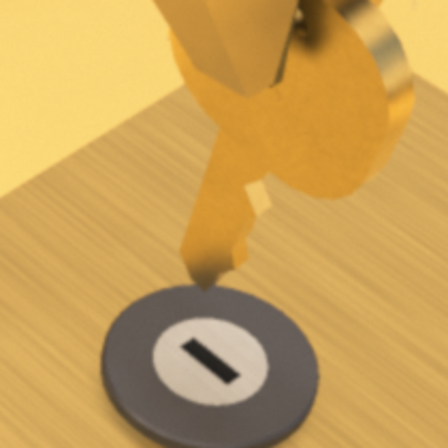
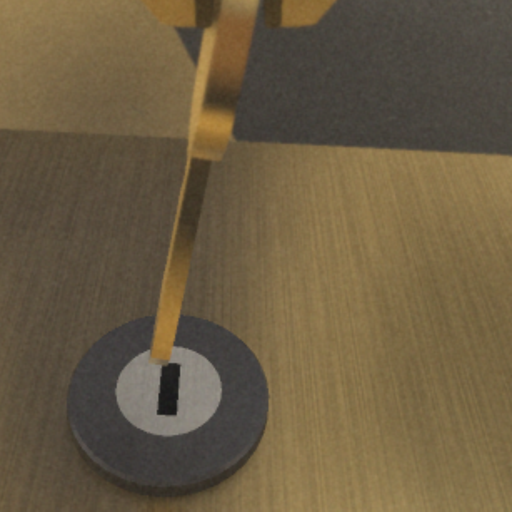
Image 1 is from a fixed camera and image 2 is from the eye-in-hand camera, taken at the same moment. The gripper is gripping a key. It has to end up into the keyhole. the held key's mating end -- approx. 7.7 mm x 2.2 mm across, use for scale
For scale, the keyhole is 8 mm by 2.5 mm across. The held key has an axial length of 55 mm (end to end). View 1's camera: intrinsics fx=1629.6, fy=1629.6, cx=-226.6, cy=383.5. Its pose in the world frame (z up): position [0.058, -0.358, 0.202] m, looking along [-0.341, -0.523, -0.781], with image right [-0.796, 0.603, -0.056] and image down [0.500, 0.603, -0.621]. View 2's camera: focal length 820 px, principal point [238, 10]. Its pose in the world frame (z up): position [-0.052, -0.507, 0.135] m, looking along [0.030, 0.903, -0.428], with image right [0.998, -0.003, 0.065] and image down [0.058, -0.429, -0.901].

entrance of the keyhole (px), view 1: [210, 361]
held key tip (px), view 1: [204, 280]
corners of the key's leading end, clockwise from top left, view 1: [190, 279], [204, 269], [218, 282], [204, 292]
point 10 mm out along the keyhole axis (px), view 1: [223, 307]
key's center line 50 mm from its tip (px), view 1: [302, 13]
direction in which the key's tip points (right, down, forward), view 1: [0.06, 0.44, 0.90]
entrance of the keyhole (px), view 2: [169, 388]
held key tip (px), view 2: [158, 358]
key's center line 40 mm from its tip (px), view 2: [221, 46]
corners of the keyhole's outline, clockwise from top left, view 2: [161, 363], [180, 363], [176, 416], [156, 415]
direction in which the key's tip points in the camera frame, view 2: [-0.20, 0.95, 0.26]
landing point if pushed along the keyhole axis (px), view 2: [156, 416]
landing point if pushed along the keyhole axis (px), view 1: [192, 335]
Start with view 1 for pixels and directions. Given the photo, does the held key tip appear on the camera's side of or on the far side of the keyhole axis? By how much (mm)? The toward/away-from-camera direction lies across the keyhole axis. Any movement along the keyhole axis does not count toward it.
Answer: far side, 3.4 mm
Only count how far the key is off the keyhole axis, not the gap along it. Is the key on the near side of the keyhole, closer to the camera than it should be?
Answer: No
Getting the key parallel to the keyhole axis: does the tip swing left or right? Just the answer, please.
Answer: right
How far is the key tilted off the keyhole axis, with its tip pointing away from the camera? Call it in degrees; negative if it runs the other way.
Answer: 12
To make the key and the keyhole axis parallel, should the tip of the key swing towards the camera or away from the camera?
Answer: towards
